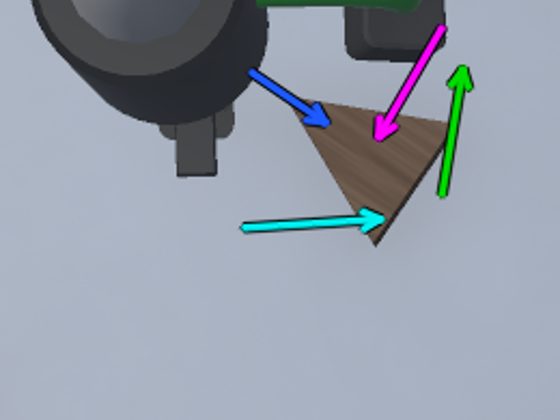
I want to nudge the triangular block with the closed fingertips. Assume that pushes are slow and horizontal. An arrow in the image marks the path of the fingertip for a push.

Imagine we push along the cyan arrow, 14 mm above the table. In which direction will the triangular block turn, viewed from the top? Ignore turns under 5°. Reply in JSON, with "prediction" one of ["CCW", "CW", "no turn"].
{"prediction": "CCW"}
